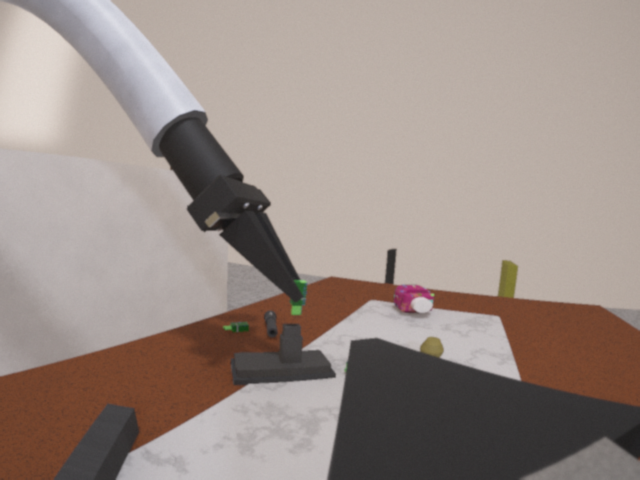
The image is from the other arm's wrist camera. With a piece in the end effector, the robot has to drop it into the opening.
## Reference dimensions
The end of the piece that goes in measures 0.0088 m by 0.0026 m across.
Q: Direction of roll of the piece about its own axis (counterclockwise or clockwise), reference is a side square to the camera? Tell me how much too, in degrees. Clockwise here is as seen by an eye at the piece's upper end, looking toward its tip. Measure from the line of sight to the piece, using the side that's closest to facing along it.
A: Unclear from this view: somewhere between 7 degrees clockwise and 38 degrees counterclockwise. A closer look or another angle would help.
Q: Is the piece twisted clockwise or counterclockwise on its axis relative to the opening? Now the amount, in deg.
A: Hard to tell from this view: probably between 9 degrees clockwise and 36 degrees counterclockwise. A closer look or another angle would help.
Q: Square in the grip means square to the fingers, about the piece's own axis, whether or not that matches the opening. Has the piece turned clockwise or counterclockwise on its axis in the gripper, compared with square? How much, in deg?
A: Unclear from this view: somewhere between 4 degrees counterclockwise and 50 degrees counterclockwise. I'd look again from closer, or from another side.
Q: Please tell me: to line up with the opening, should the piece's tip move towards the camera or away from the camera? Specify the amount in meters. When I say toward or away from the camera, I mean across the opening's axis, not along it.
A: Unclear from this view: somewhere between 0.006 m towards and 0.005 m away. I'd look again from closer, or from another side.
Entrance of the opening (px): x=291, y=325
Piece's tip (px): x=296, y=314
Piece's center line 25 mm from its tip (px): x=298, y=286
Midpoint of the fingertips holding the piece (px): x=301, y=297
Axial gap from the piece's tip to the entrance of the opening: 0.010 m
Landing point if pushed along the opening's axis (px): x=295, y=326
